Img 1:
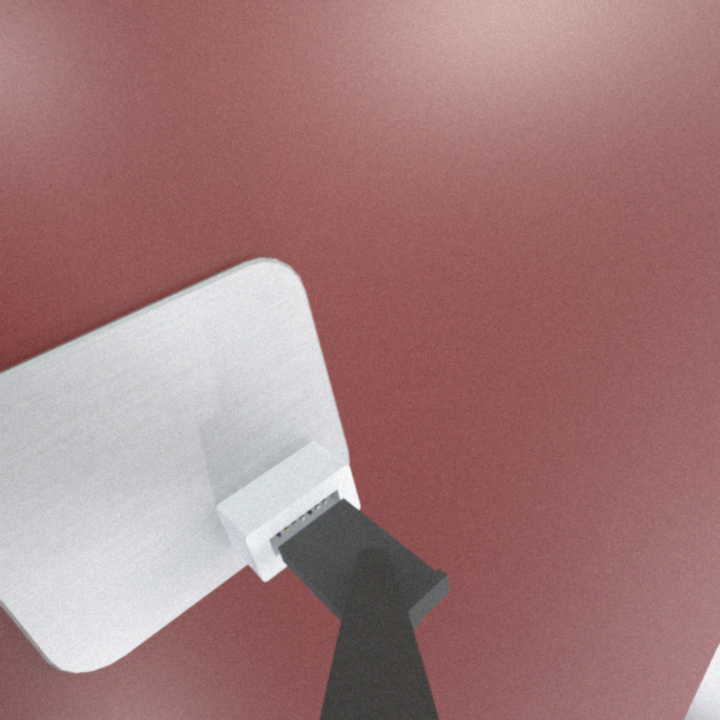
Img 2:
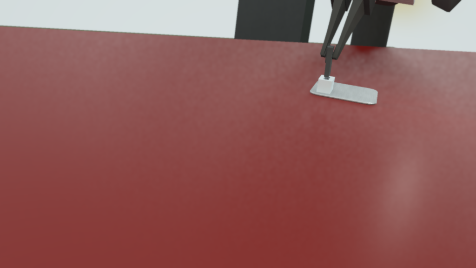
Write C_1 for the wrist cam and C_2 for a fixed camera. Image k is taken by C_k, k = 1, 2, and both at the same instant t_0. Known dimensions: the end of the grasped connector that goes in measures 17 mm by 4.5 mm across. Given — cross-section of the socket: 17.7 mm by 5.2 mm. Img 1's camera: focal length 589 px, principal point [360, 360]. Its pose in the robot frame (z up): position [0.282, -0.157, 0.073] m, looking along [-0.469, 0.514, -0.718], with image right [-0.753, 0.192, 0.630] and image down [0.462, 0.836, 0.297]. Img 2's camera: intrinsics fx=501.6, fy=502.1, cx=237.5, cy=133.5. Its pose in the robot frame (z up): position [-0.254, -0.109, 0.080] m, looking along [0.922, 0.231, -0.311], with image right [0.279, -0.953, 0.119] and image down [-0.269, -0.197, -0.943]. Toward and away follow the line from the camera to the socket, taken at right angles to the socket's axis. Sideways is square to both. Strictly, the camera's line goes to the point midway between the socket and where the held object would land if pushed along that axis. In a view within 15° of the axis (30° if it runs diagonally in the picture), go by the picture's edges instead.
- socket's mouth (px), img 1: [307, 522]
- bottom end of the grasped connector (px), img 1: [313, 528]
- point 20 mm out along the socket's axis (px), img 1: [368, 575]
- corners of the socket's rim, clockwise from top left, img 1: [268, 539], [337, 489], [342, 506], [275, 556]
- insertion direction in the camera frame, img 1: [-0.63, -0.30, 0.72]
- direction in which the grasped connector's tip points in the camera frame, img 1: [-0.64, -0.33, 0.70]
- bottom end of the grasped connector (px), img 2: [327, 75]
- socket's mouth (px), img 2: [326, 78]
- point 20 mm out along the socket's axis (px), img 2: [330, 58]
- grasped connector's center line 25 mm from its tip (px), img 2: [330, 50]
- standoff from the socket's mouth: 2.2 mm
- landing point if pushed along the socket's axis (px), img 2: [326, 78]
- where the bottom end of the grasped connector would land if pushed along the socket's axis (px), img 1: [307, 522]
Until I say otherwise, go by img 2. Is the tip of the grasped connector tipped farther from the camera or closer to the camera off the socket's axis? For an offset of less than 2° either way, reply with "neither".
neither
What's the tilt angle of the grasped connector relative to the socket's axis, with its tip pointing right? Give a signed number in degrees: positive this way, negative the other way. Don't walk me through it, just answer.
2
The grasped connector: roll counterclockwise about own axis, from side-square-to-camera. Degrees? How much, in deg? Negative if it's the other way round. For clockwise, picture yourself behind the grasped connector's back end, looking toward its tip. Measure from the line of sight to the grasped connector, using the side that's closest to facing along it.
-5
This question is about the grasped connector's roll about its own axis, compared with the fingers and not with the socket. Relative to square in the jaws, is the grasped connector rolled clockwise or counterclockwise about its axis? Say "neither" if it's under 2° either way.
counterclockwise
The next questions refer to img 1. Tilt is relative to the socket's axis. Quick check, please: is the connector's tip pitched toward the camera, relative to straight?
Yes
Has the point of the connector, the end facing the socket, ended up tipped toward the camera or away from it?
Toward the camera
